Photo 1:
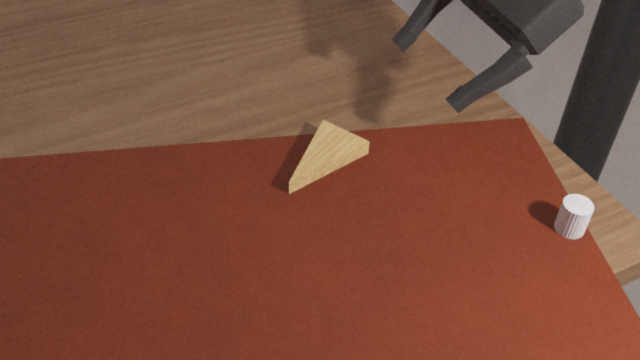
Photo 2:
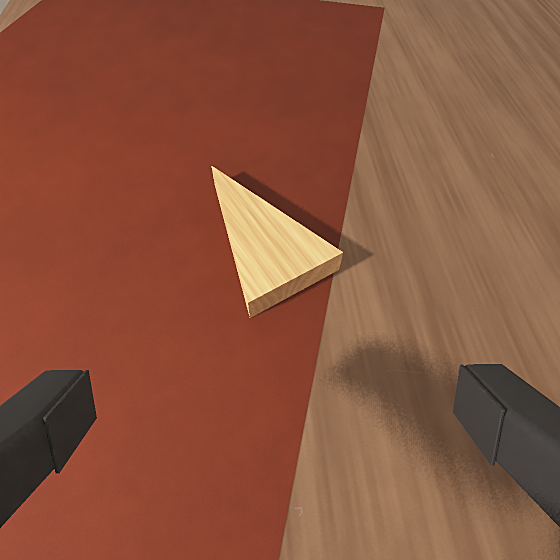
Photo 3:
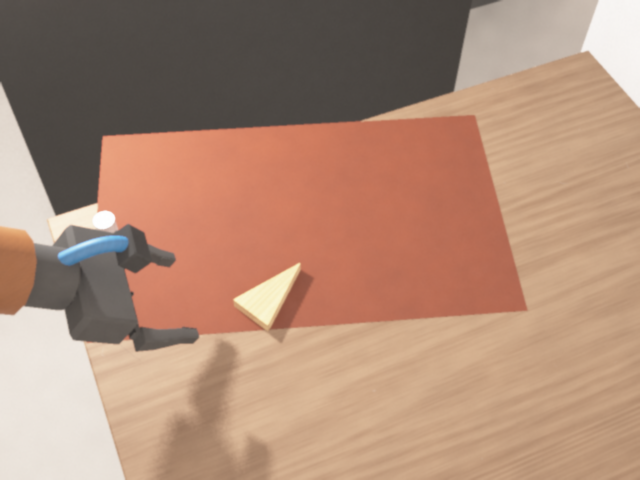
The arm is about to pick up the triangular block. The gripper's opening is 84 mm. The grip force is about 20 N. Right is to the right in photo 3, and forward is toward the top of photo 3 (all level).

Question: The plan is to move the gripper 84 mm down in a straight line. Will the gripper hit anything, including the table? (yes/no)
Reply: yes
